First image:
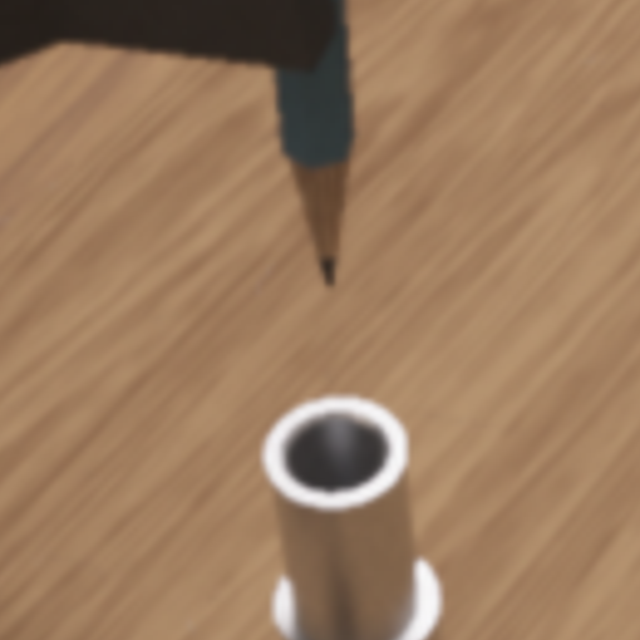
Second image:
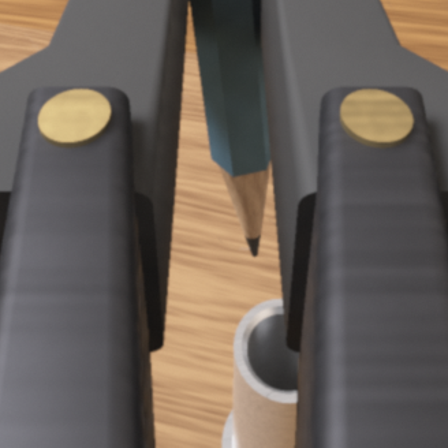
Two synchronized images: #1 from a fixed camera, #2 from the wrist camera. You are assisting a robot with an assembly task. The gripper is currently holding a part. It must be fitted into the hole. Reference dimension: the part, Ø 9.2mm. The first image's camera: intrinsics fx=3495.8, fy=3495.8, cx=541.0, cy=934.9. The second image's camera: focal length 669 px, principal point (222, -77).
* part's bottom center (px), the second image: (254, 254)

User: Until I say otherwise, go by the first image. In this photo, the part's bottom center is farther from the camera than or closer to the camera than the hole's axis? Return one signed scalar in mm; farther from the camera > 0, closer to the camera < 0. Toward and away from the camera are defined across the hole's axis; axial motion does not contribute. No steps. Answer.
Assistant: +5.3
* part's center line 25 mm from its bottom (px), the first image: (316, 116)

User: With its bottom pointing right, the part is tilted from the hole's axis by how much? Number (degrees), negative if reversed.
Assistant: -2

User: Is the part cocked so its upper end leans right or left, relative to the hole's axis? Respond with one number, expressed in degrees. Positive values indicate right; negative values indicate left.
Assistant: +2
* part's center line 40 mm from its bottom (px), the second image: (231, 38)
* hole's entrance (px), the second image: (285, 347)
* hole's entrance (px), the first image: (335, 451)
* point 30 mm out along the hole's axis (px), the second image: (293, 221)
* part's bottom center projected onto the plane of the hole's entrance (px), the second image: (251, 351)

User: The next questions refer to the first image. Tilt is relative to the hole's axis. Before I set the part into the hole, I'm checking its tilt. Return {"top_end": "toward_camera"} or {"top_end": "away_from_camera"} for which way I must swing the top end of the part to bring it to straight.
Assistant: {"top_end": "toward_camera"}

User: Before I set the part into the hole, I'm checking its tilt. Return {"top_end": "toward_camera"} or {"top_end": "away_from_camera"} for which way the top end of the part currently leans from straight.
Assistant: {"top_end": "away_from_camera"}
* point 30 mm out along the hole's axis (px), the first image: (312, 281)
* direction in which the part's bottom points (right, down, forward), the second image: [0.09, 0.89, 0.44]
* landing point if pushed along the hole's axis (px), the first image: (347, 418)
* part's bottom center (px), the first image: (329, 284)
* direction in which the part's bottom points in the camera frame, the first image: [0.02, 0.63, 0.78]
